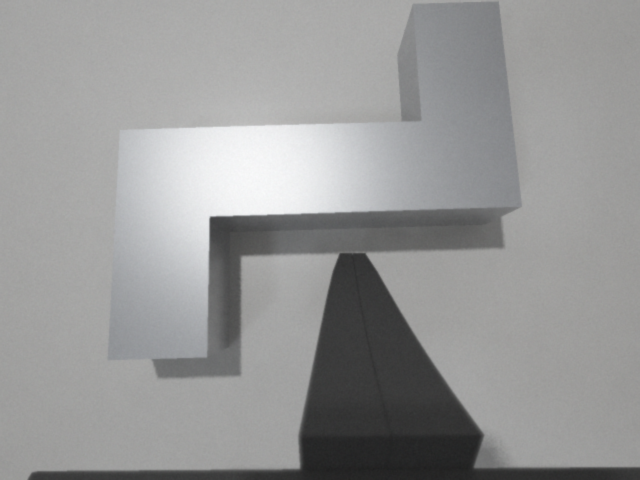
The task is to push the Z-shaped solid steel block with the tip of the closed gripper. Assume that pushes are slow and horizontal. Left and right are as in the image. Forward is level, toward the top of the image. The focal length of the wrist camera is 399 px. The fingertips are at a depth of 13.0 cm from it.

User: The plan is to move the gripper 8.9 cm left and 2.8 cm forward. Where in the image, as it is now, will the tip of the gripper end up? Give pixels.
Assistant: [86, 184]

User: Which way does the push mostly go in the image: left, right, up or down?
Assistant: left

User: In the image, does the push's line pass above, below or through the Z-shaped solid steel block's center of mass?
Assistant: Below it

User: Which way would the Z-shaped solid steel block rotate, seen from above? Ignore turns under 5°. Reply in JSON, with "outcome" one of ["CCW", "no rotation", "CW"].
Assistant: {"outcome": "CW"}
